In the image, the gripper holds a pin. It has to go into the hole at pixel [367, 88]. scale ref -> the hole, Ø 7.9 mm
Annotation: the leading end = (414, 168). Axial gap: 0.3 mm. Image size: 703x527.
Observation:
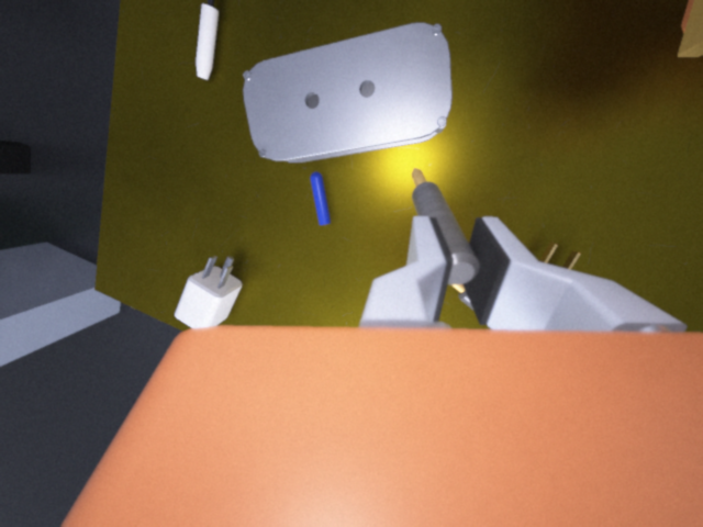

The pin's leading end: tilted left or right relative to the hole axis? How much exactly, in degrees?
left, 10°

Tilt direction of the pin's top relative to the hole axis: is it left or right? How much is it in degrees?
right, 10°

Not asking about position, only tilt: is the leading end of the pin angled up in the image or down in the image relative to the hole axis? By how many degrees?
up, 21°

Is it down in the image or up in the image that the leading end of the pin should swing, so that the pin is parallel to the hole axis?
down

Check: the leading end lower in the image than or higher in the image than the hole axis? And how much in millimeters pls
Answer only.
lower, 38.2 mm

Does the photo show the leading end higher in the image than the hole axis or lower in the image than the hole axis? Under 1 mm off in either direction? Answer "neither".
lower
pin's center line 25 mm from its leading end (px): (422, 187)
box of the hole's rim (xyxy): [359, 80, 374, 97]
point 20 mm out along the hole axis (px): (360, 76)
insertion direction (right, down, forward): [0.20, -0.27, 0.94]
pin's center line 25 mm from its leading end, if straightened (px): (414, 166)
